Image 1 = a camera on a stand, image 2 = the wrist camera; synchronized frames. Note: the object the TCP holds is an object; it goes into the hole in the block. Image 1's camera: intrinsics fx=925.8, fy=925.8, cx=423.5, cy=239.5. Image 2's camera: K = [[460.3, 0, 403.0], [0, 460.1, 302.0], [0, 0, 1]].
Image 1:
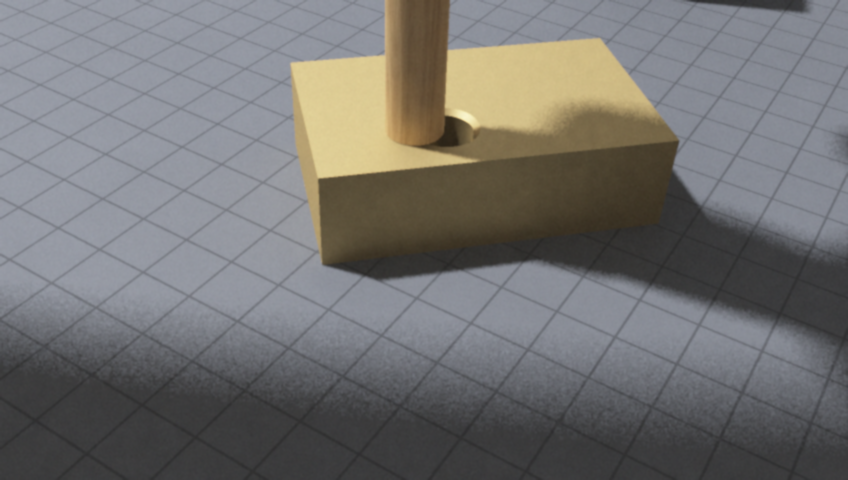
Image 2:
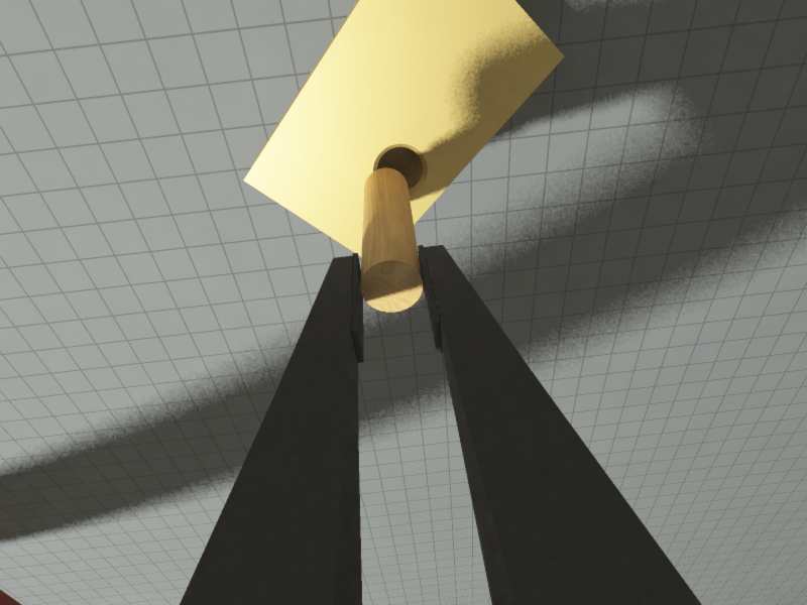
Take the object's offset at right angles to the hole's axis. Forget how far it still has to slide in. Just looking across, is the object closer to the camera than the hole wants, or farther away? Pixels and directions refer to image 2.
farther away

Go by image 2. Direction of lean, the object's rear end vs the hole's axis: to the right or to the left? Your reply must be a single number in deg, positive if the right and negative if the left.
-1
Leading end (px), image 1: (414, 129)
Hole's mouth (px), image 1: (444, 126)
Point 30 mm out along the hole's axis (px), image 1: (450, 22)
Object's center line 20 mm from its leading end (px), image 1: (416, 60)
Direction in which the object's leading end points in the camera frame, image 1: [-0.03, 0.77, 0.64]
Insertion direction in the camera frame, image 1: [-0.04, 0.77, 0.64]
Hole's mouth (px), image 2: (400, 171)
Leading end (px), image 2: (386, 189)
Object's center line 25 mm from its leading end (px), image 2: (387, 220)
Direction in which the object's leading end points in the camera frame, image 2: [-0.05, -0.59, 0.81]
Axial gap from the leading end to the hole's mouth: 0.2 mm
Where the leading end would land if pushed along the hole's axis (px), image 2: (386, 188)
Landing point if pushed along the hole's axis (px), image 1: (414, 129)

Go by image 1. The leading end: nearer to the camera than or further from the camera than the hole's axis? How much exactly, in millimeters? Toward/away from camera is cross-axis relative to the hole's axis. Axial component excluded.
2.1 mm nearer

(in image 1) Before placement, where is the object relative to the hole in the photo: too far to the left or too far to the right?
It's too far to the left.

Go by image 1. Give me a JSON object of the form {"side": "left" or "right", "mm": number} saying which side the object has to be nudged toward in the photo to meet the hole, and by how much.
{"side": "right", "mm": 7.9}
